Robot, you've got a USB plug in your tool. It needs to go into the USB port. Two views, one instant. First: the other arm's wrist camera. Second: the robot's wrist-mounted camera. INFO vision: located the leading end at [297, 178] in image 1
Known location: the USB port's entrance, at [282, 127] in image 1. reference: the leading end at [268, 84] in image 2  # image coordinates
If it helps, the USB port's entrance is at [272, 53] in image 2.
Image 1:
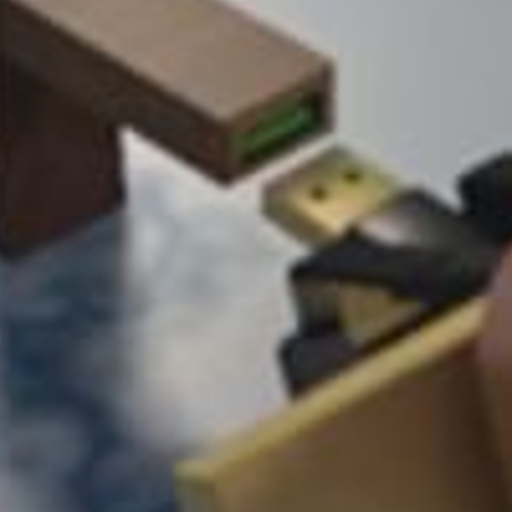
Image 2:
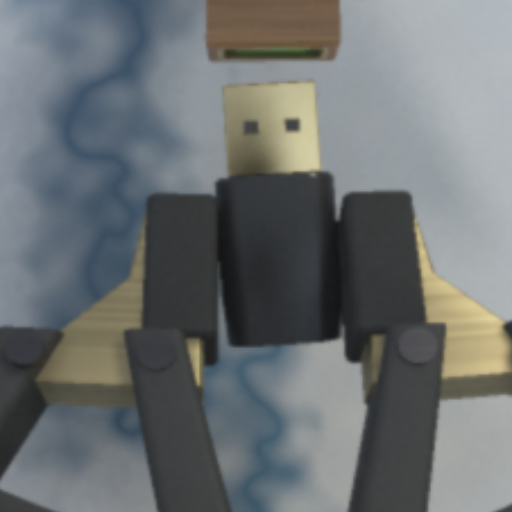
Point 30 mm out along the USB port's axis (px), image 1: [477, 240]
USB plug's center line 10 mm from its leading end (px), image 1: [362, 221]
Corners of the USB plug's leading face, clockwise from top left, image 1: [260, 183], [337, 140], [334, 172], [257, 216]
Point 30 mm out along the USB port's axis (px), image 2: [277, 290]
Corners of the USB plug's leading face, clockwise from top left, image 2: [222, 85], [315, 79], [312, 83], [222, 88]
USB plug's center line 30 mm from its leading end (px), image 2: [282, 311]
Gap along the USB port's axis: 2.9 mm
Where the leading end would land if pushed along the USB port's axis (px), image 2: [267, 63]
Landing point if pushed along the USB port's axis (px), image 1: [279, 167]

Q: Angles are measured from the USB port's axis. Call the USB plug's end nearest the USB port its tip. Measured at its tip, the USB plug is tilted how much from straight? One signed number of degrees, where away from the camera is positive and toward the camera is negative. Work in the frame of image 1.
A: -6°

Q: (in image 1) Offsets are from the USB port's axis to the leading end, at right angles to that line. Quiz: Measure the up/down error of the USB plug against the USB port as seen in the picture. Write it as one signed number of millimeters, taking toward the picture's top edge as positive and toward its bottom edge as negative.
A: -4.0 mm

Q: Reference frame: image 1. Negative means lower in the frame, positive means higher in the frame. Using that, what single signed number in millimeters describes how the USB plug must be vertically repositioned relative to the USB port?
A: +4.0 mm

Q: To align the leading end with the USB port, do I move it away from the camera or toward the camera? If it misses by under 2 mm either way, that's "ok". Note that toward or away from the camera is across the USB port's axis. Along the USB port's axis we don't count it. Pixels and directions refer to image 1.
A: Toward

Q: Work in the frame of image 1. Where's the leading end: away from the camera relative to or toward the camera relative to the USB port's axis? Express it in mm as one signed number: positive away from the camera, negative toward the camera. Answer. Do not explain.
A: +3.2

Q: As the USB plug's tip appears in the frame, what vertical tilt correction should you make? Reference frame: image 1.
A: Tip tilted down

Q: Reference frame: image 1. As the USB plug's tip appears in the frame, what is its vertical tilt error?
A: Tip tilted up

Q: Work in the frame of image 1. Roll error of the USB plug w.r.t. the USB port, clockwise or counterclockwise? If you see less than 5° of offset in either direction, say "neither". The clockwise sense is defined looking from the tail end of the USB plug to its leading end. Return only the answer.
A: neither

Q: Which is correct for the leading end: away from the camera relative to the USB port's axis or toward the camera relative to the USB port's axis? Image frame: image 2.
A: Away

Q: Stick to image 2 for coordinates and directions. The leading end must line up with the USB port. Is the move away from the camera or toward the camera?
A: Toward
